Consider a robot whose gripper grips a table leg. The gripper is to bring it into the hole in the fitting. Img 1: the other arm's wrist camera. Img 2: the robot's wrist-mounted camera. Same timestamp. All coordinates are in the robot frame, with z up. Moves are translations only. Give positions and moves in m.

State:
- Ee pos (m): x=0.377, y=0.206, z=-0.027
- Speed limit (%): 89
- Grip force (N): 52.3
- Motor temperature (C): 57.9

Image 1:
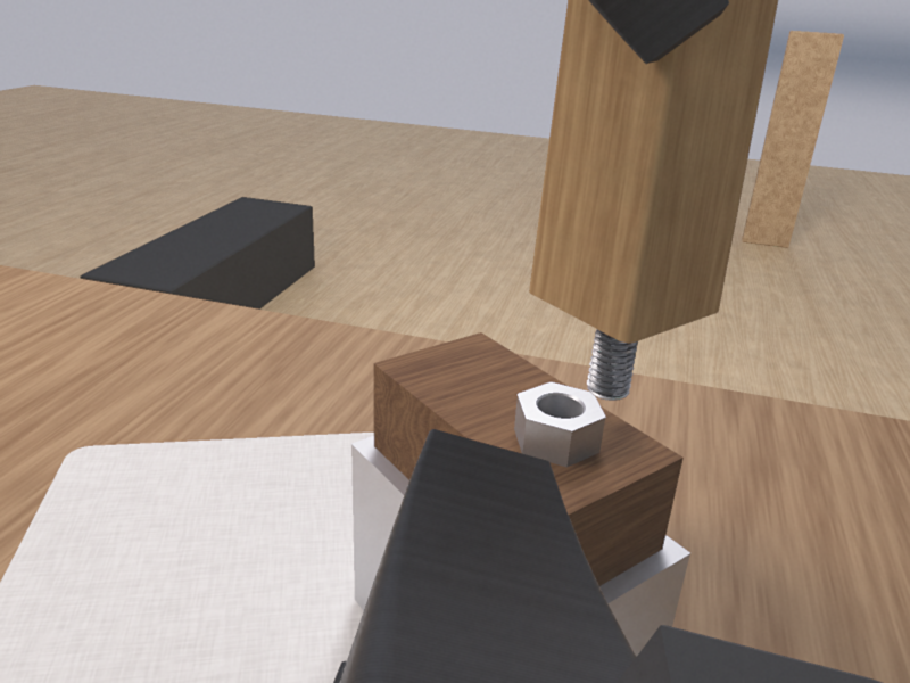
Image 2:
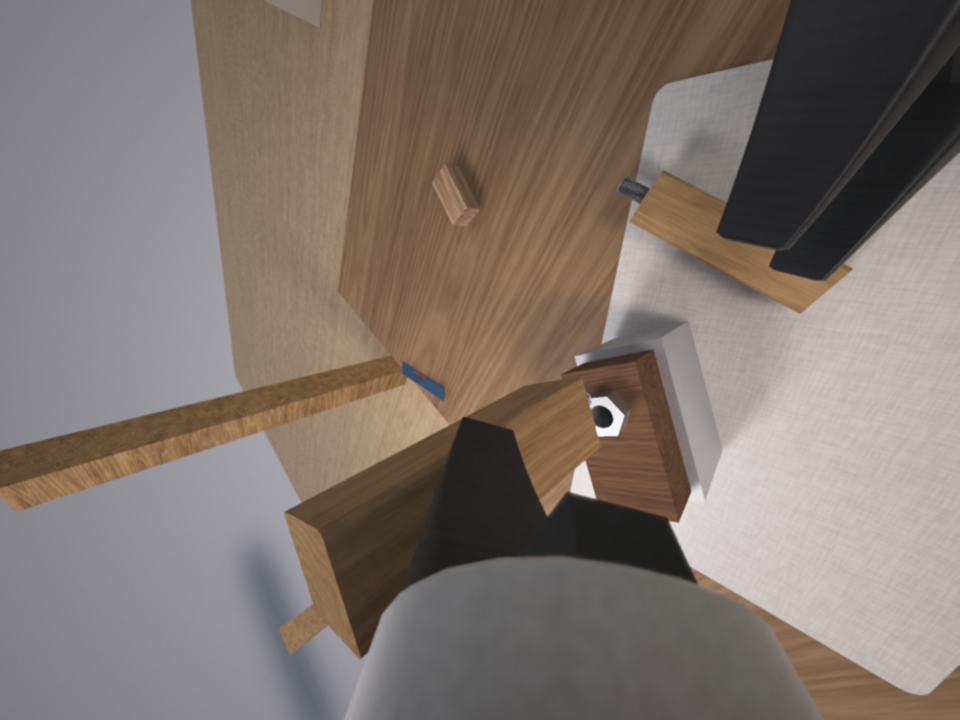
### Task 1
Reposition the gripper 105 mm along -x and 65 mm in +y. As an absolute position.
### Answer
x=0.272, y=0.271, z=-0.027
